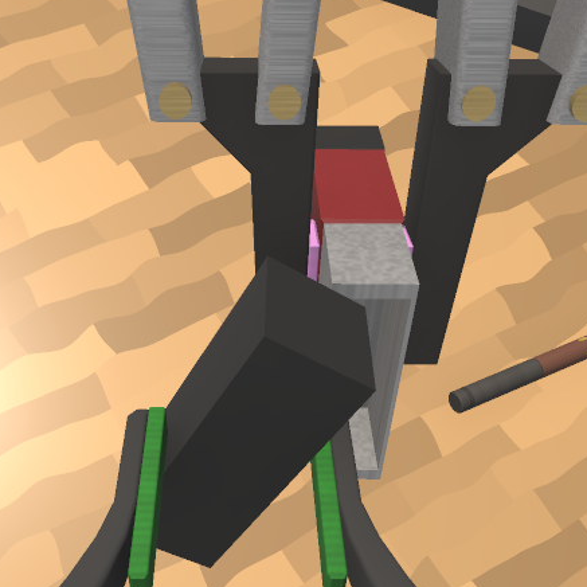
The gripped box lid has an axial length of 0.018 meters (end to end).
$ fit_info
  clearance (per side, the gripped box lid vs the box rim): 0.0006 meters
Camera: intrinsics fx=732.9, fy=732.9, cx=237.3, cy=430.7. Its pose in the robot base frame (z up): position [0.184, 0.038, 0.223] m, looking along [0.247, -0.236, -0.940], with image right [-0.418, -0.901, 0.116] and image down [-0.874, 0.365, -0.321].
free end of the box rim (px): x=359, y=393
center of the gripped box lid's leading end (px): x=239, y=385
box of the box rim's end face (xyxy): [311, 283, 419, 479]
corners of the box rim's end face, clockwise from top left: x=332, y=283, x=419, y=284, x=380, y=479, x=311, y=478
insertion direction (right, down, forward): [0.02, -0.70, 0.72]
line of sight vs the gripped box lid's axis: 41°
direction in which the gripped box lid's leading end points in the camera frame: [0.05, -0.69, 0.72]
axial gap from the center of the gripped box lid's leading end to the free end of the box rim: 0.8 mm
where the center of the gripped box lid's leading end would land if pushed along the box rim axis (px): x=239, y=382
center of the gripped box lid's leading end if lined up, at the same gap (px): x=359, y=396
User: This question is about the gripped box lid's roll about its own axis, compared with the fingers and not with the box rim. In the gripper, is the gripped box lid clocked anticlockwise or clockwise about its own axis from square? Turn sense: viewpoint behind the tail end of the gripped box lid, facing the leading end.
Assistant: clockwise
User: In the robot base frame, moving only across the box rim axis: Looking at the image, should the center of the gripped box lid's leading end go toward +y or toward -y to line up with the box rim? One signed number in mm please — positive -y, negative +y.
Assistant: 16.9
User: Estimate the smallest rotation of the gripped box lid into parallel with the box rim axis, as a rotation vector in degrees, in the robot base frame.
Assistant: [1, 0, 2]
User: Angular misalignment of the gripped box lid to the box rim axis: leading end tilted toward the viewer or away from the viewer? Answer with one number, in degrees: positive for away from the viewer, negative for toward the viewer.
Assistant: 0
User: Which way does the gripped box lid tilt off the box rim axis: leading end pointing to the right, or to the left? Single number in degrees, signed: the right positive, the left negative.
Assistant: 2
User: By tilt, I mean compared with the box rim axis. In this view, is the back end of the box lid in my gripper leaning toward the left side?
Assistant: Yes
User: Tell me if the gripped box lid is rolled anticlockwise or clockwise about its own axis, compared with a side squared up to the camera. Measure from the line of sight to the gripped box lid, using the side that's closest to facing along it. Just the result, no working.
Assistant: clockwise
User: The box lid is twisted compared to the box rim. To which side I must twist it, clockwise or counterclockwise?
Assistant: Counterclockwise
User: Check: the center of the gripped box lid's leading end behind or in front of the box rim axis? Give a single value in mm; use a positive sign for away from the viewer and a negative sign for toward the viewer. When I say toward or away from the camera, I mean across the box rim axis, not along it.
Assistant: -4.1
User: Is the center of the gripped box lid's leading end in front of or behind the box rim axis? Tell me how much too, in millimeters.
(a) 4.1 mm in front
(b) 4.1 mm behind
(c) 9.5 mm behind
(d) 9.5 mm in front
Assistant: a
